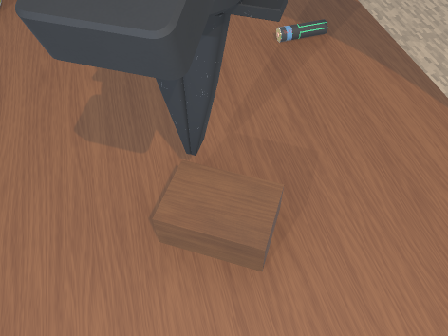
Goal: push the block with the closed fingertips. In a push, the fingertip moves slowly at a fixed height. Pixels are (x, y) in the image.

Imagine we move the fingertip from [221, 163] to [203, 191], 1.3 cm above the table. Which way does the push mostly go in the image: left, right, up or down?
down

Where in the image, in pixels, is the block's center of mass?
[220, 213]

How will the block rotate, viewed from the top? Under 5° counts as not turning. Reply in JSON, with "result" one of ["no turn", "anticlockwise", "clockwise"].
{"result": "anticlockwise"}
